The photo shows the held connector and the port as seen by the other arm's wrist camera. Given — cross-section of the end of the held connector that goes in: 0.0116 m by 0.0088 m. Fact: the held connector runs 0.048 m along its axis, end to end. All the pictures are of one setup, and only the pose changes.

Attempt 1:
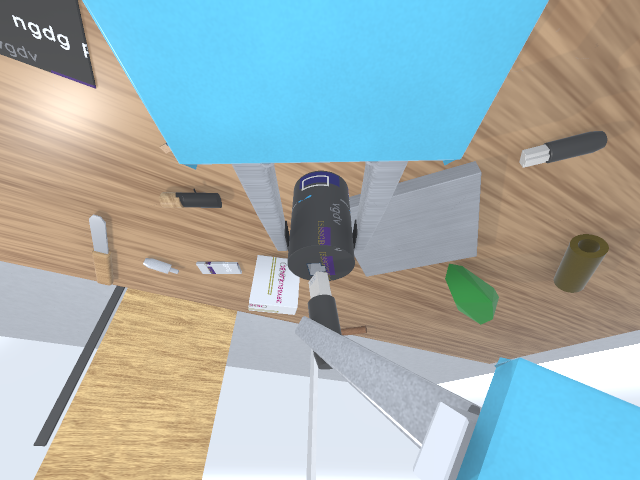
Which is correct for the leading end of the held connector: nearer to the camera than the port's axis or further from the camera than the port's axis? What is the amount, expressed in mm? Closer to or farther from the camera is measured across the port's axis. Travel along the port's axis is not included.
1 mm further
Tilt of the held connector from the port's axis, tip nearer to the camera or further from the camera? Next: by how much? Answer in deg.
1.3 degrees further

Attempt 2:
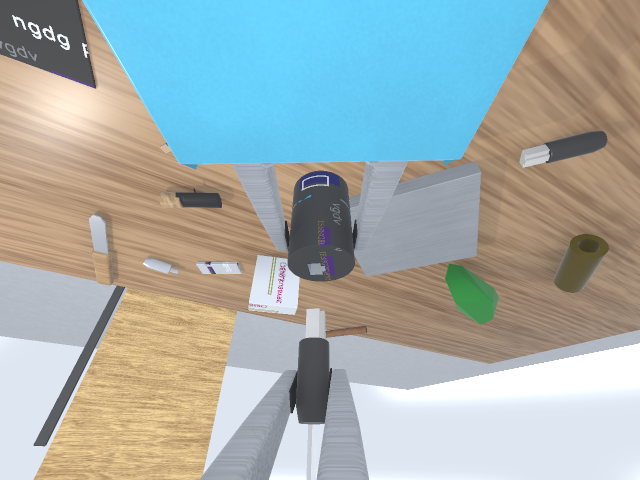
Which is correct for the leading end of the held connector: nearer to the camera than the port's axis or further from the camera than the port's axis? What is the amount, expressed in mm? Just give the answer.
0 mm
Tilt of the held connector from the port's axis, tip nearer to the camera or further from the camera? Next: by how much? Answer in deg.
0.0 degrees

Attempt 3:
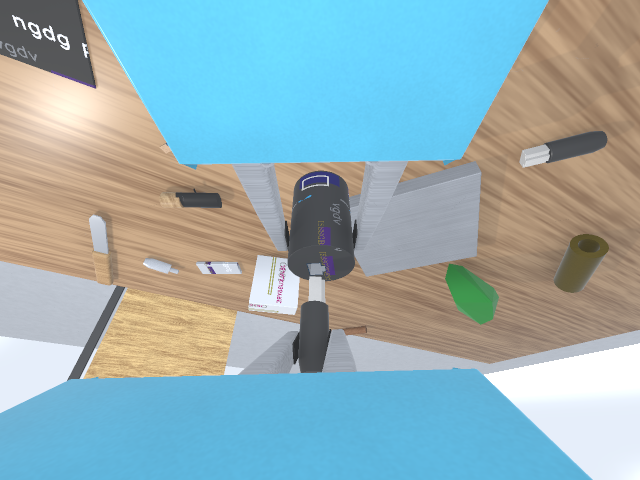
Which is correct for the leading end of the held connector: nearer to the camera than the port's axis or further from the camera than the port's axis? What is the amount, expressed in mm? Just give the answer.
0 mm
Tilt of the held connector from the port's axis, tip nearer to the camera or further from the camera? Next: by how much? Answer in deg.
0.0 degrees

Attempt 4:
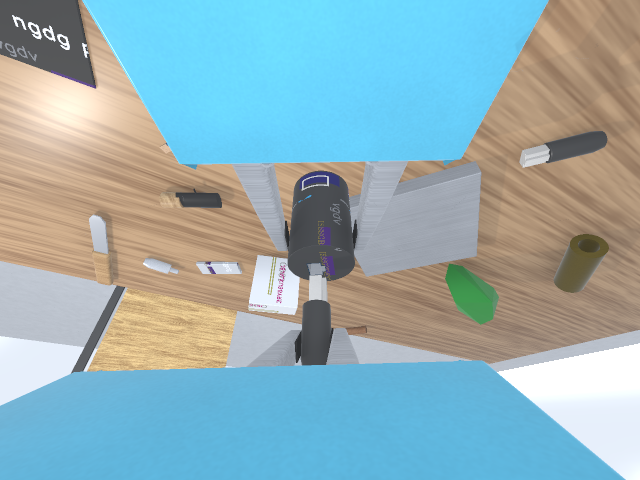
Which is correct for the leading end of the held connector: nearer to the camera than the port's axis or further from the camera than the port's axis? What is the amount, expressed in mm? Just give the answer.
1 mm nearer
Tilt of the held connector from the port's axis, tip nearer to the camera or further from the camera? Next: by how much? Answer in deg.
1.1 degrees nearer
